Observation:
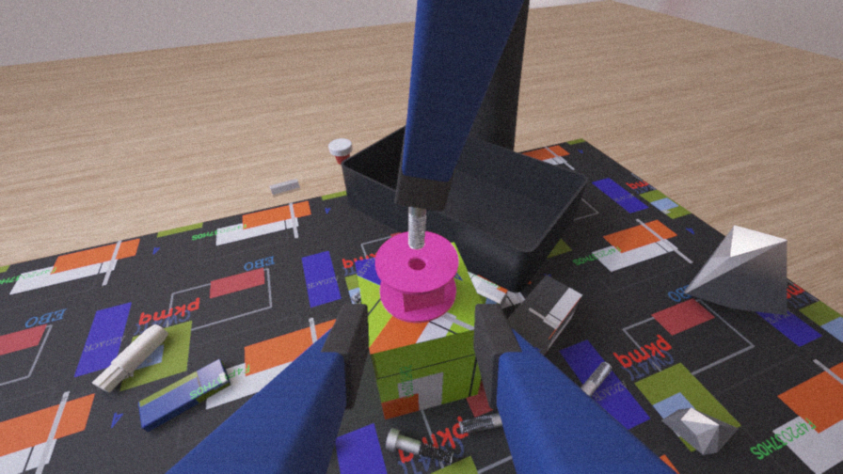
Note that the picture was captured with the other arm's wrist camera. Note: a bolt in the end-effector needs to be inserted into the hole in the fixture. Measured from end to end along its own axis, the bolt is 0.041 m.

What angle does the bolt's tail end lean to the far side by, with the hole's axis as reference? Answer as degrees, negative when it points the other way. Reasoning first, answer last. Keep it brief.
If it were straight, the bolt would be seen about 46° from end-on
It's seen about 44° from end-on
Its tail end leans 46 - 44 = 2° to the near side, so its lower end points to the far side
Answer: -2
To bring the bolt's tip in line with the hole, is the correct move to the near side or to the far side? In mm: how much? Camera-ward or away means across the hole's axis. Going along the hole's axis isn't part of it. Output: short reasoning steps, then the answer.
Lower end at (416, 244), hole at (417, 263)
Gap along the axis ≈ 17.8 mm
Pushed straight in, it lands at (417, 268)
Its miss has a component of 5.3 px to the near side
Scale that way ≈ 1.41 px/mm
Offset = 5.3 / 1.41 = 3.8 mm
Answer: 3.8 mm to the far side
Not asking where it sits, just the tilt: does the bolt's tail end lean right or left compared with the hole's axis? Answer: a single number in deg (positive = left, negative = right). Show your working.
Lower end at (416, 244)
20 mm back along its center line: (417, 213)
If it were straight, that would be at (415, 212)
The difference has a component of 1.7 px right
At about 2.22 px/mm, that's 1.7 / 2.22 = 0.8 mm
Its tail end leans asin(0.8 / 20) = 2° that way, so its lower end points left
Answer: -2
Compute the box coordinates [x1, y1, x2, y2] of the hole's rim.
[409, 257, 426, 269]
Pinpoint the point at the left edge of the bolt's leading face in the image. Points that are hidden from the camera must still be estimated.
(408, 244)
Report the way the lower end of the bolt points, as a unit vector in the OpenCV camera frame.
[-0.03, 0.71, 0.70]
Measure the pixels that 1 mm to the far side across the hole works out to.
1.4
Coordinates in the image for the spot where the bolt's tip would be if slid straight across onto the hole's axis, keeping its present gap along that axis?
(417, 238)
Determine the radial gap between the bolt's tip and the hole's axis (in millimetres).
3.8
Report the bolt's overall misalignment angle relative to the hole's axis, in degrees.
3
